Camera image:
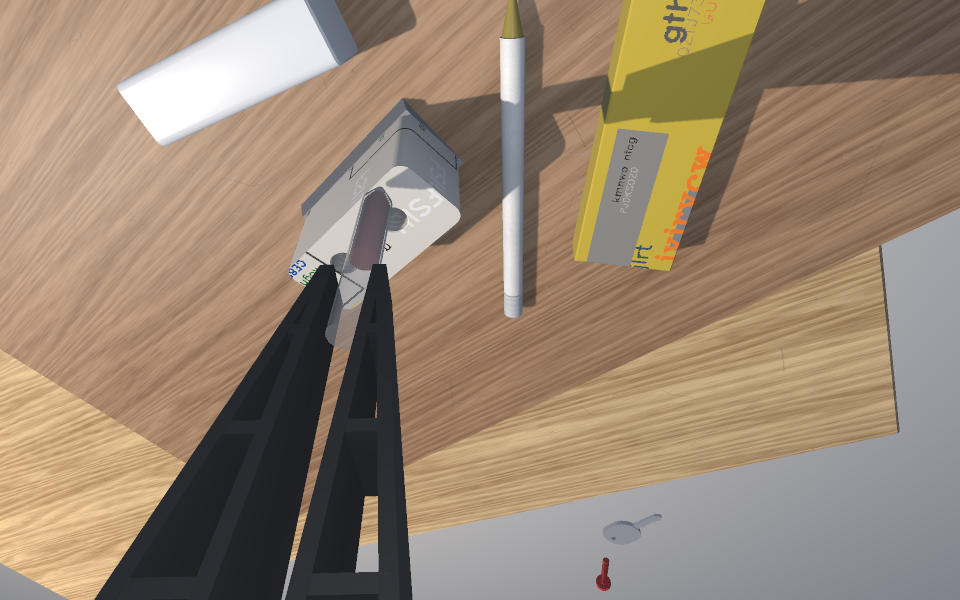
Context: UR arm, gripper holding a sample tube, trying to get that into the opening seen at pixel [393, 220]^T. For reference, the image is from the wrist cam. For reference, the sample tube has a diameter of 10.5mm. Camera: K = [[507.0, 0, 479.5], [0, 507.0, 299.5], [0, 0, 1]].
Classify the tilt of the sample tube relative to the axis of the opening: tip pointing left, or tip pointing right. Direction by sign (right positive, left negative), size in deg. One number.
1.8
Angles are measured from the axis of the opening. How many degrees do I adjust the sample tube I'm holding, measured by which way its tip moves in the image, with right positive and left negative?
-1.8°
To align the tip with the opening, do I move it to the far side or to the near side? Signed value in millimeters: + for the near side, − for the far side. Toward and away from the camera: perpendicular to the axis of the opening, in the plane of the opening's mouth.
-14.0
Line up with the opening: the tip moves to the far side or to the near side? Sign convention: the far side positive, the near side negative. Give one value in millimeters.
14.0
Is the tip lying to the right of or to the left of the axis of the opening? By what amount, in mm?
left, 6.2 mm
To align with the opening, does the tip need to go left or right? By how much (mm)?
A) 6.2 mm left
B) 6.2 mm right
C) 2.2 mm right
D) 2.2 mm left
B
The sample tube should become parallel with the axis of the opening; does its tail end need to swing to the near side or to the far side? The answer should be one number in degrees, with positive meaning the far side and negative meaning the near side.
1.4
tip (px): (380, 189)
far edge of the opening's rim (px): (391, 231)
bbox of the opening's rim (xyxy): [378, 208, 407, 231]
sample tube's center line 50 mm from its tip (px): (359, 279)
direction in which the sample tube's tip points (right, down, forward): [-0.03, -0.67, 0.74]
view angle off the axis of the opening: 35.6°
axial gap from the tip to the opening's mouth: 2.5 mm
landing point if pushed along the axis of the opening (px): (380, 185)
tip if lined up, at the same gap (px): (392, 224)
